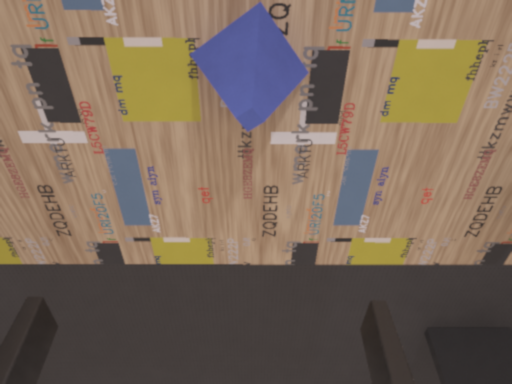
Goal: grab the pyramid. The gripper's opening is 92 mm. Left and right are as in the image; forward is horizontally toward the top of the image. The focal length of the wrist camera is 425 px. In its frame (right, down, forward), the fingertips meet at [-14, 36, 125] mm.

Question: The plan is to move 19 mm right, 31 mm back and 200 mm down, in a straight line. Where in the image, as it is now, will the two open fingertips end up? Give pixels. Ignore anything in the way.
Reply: [195, 83] and [327, 86]

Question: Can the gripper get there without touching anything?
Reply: Yes.
